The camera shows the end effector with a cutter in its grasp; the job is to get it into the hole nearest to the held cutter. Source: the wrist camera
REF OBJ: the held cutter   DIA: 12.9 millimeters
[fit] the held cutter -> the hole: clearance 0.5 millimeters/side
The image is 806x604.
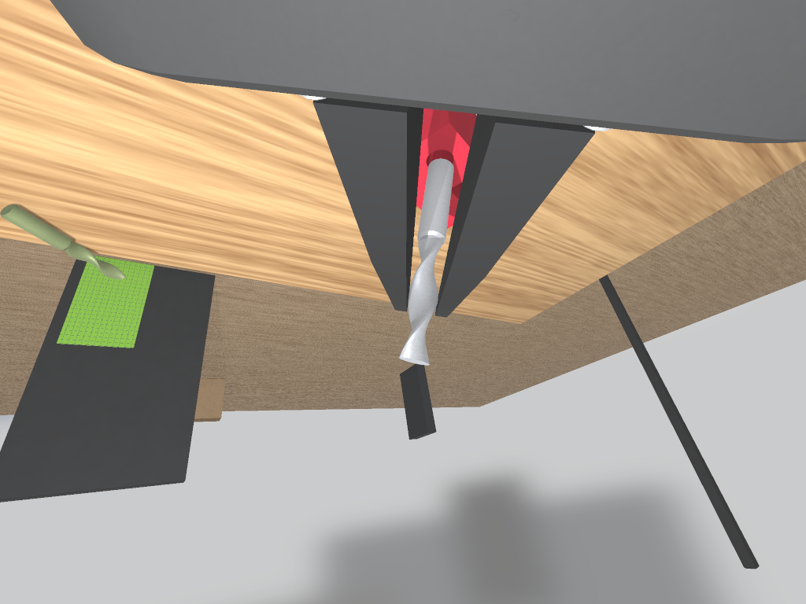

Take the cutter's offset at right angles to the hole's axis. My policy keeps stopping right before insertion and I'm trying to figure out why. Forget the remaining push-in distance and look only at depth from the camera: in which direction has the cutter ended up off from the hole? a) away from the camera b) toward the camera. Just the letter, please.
a

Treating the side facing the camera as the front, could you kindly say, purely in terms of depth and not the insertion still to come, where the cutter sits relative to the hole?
Behind it

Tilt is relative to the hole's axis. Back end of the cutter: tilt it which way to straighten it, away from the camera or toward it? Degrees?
Away from the camera, 2°

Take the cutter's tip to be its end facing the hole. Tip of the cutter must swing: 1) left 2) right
1
